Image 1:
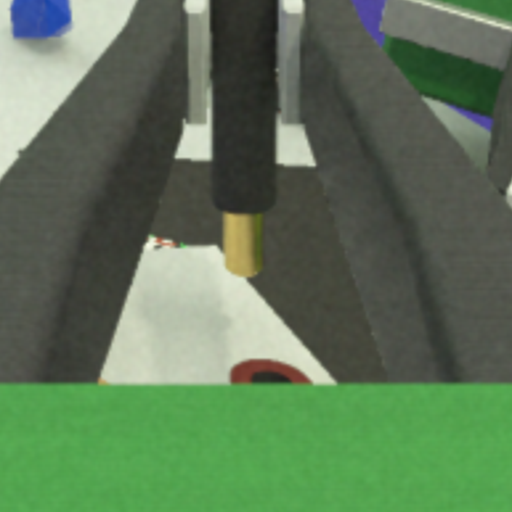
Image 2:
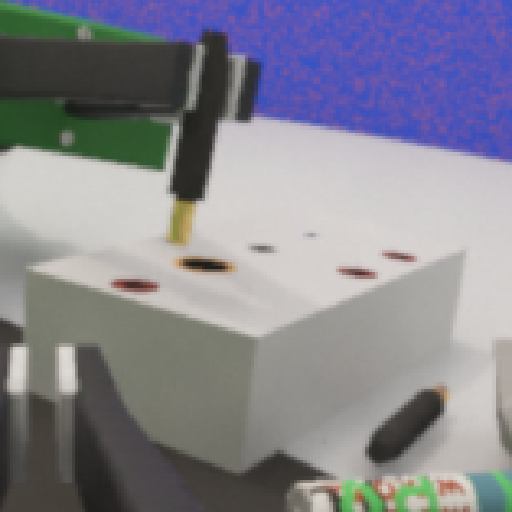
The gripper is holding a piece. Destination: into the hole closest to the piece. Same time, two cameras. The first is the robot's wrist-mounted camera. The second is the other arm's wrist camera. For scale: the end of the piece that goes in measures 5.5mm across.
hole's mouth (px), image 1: (271, 382)
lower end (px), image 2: (177, 244)
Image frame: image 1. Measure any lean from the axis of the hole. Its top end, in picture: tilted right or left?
left
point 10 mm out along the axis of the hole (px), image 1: (284, 316)
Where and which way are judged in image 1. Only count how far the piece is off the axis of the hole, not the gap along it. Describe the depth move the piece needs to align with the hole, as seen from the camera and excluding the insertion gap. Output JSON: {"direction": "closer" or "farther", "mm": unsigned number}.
{"direction": "closer", "mm": 8}
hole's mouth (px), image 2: (134, 285)
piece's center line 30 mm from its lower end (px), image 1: (244, 71)
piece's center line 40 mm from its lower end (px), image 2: (208, 74)
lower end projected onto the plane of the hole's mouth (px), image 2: (172, 293)
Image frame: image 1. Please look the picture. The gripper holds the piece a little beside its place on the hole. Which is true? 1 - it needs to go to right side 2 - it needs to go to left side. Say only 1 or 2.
1
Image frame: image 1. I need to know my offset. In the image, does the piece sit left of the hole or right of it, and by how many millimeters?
Left of it, 7 mm
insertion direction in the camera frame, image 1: [-0.17, 0.96, 0.22]
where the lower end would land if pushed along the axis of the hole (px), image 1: (230, 345)
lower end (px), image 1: (244, 269)
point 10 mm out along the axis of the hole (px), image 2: (137, 244)
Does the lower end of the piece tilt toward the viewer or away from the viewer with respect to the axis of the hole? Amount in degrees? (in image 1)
away, 6°
